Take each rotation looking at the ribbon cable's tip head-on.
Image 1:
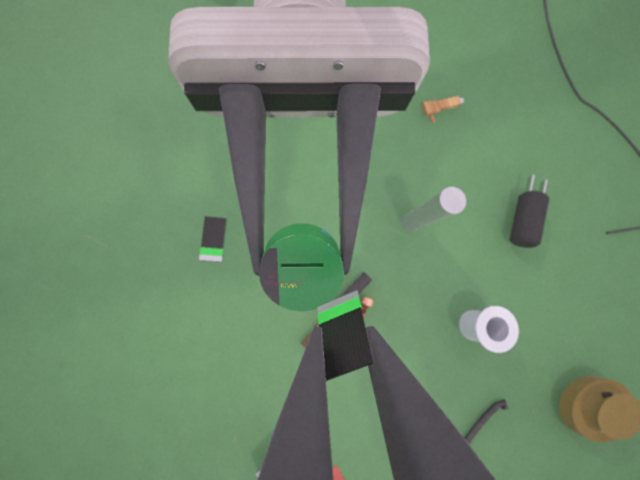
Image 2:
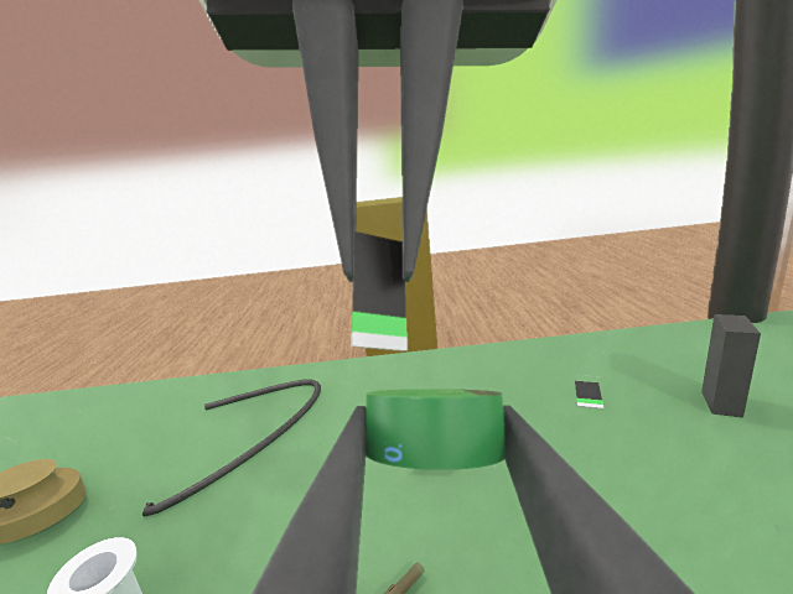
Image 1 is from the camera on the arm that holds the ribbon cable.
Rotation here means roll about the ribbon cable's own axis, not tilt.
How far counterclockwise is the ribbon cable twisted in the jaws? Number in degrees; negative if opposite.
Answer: -28
